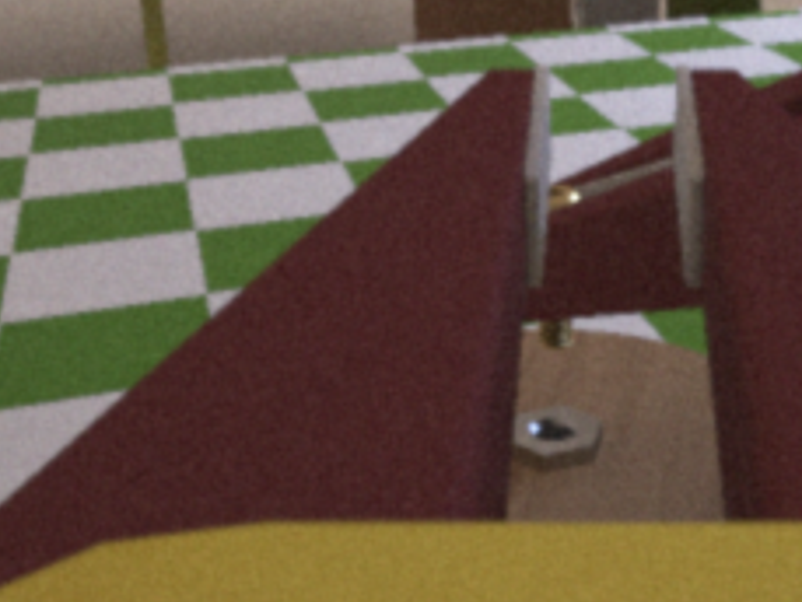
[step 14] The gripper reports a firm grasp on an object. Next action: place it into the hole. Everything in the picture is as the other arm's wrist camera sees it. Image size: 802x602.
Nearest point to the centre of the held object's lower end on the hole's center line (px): [551, 352]

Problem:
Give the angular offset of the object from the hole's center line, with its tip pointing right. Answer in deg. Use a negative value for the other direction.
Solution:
0.0
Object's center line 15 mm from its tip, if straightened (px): [552, 245]
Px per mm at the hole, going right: 6.9
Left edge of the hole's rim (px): [534, 430]
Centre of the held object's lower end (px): [555, 343]
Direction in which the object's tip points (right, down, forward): [0.02, 0.96, 0.28]

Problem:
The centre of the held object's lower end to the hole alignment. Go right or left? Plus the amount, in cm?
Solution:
0.06 cm left

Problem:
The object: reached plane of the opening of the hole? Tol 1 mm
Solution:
No
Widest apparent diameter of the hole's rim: 39 px
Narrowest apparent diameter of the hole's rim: 19 px
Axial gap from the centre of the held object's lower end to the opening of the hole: 1.21 cm
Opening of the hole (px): [554, 429]

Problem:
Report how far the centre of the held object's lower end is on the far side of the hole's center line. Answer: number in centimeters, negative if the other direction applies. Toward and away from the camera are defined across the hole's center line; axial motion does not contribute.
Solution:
0.31

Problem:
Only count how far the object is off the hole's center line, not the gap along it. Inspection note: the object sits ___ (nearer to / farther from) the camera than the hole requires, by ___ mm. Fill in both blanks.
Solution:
Farther from, 3.1 mm
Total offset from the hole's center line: 0.32 cm
